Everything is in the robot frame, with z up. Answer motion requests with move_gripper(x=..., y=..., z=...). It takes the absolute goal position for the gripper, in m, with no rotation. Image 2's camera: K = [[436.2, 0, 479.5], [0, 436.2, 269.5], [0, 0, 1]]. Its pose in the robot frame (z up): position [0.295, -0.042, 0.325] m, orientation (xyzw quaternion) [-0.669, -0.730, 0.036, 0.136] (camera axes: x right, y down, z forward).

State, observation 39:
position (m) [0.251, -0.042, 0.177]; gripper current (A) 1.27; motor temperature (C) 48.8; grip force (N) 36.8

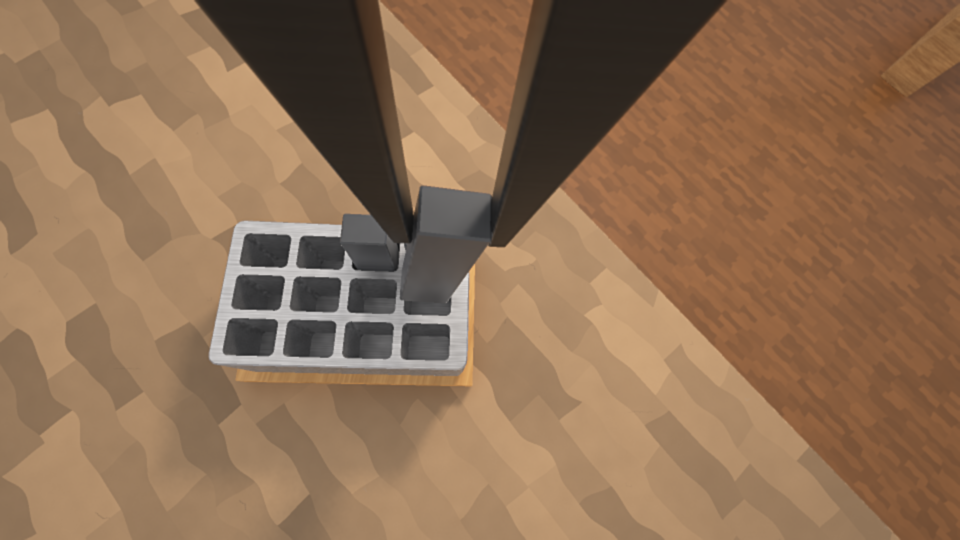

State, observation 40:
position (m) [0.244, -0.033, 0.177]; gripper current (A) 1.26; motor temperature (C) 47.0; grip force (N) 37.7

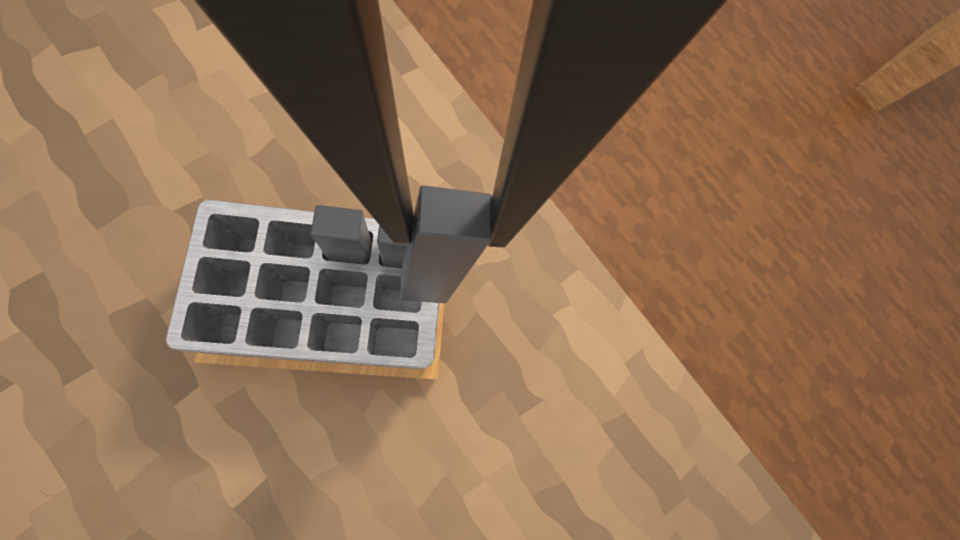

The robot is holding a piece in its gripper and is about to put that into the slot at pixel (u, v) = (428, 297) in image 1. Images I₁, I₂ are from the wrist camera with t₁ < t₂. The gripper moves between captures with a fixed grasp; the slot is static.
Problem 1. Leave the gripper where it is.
move_gripper(x=0.244, y=-0.033, z=0.177)
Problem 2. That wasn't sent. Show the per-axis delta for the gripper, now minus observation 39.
[-0.007, 0.009, 0.000]
